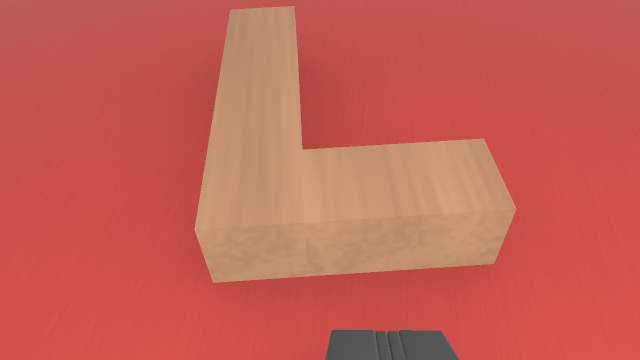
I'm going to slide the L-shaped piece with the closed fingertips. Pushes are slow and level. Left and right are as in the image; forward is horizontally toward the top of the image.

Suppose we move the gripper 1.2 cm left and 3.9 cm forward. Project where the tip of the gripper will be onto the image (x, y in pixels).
[327, 216]

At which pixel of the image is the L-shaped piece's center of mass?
[298, 140]

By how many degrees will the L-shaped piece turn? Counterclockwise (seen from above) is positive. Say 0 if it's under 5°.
0
